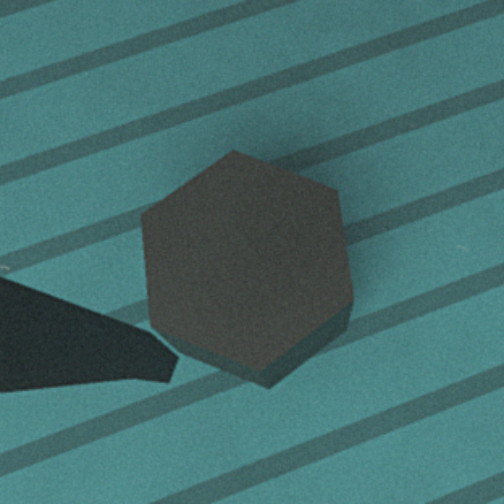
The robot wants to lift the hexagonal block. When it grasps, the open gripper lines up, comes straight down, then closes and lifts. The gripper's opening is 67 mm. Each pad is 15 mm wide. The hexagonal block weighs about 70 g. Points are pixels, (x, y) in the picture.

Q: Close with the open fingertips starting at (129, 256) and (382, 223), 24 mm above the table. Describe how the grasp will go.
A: It's held firmly, and lifts cleanly.
